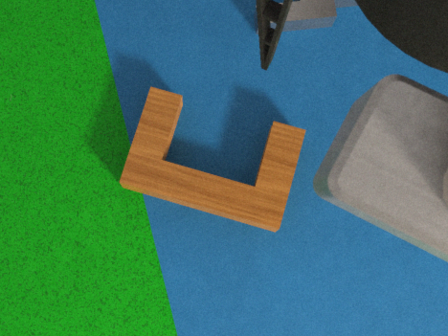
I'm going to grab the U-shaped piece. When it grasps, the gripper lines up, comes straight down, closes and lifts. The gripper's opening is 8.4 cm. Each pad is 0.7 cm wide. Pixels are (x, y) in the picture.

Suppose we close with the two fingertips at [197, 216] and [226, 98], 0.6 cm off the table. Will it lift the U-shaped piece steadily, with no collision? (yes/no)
yes
